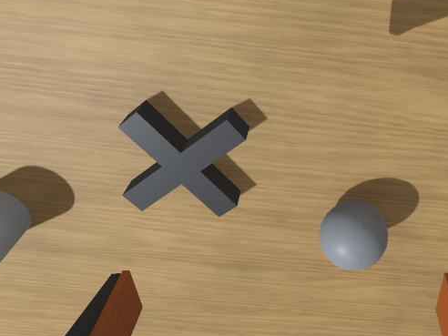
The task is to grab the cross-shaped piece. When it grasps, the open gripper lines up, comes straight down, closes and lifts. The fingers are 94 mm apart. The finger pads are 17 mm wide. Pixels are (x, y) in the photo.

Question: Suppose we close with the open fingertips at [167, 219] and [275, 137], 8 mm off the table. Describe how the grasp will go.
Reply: It's held firmly, and lifts cleanly.
